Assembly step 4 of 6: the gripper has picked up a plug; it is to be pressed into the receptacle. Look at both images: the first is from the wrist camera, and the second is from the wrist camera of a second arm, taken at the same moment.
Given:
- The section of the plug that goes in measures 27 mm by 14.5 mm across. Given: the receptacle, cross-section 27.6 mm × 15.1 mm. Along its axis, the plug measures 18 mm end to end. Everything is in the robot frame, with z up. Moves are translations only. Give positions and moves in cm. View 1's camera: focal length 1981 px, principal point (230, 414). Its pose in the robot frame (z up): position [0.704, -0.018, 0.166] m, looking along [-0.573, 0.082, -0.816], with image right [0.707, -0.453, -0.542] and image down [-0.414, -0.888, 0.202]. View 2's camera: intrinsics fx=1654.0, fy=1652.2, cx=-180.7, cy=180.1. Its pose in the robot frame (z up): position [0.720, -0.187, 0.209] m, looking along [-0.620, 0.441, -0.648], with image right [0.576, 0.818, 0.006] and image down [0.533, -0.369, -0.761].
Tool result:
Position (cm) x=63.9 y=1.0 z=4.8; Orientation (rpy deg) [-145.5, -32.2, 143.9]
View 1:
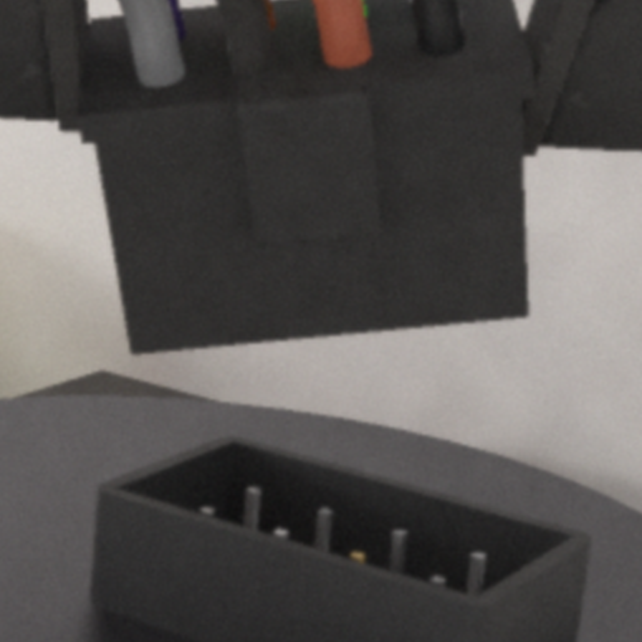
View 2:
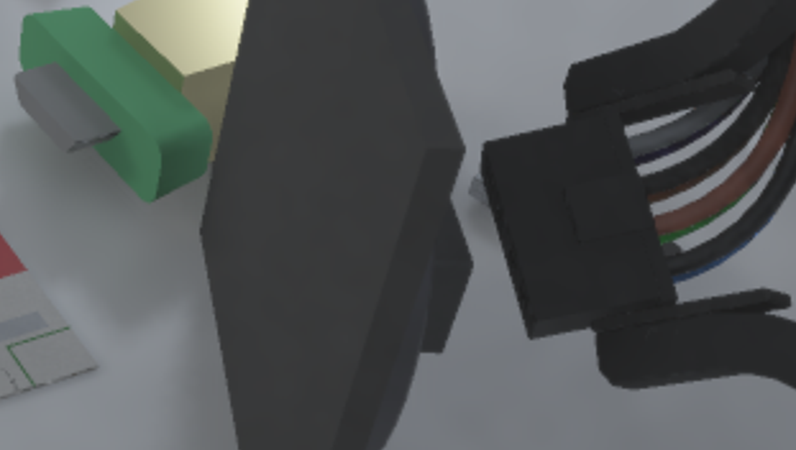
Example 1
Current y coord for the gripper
1.0
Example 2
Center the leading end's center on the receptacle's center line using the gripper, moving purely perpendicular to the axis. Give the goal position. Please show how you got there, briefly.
Now at x=63.9 y=1.0 z=4.8
Move by x=0.5 y=-0.4 z=0.6
x: 63.9 + 0.5 = 64.4
y: 1.0 - 0.4 = 0.6
z: 4.8 + 0.6 = 5.4
=> x=64.4 y=0.6 z=5.4
